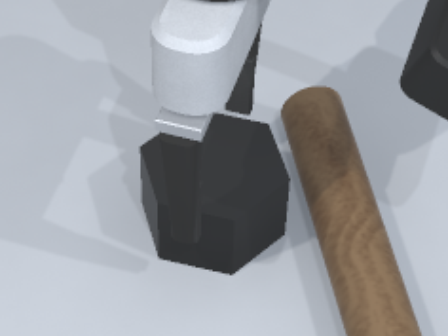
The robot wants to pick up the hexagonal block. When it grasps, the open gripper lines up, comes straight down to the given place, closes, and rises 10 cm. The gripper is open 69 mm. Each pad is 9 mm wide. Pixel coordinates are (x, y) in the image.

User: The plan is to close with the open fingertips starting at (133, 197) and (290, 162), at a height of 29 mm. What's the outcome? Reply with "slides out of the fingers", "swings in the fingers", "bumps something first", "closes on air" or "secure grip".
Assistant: secure grip
